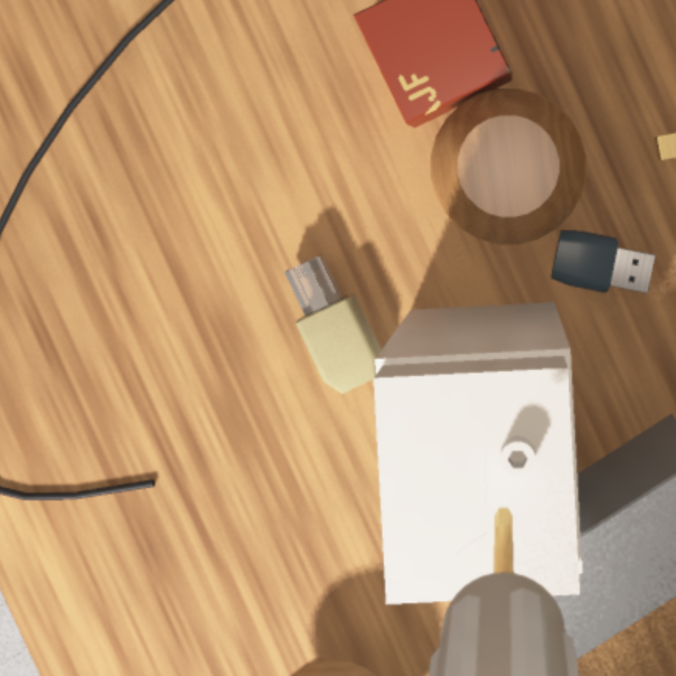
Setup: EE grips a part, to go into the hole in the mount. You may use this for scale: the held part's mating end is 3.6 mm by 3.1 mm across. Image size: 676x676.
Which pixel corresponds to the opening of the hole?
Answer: (517, 459)

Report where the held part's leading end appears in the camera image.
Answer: (503, 514)

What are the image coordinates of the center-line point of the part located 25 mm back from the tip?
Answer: (503, 565)

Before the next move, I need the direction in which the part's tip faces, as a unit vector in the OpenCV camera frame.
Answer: [0.00, -0.02, 1.00]

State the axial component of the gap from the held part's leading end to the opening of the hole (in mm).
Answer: 11.0

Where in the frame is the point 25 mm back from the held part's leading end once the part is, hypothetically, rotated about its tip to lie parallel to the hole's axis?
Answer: (502, 565)

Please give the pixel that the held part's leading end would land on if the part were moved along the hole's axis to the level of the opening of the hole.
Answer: (503, 496)

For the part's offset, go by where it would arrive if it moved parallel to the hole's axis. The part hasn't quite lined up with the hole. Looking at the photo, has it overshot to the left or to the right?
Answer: It has overshot to the left.

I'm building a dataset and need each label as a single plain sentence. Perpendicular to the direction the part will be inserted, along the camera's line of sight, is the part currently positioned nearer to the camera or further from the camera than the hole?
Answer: It is positioned further from the camera.

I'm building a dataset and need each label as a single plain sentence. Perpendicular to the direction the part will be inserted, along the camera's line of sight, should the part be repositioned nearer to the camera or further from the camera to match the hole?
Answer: It should be repositioned nearer to the camera.

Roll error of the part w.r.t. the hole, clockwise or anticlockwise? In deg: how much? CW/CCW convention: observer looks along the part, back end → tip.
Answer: 3° clockwise
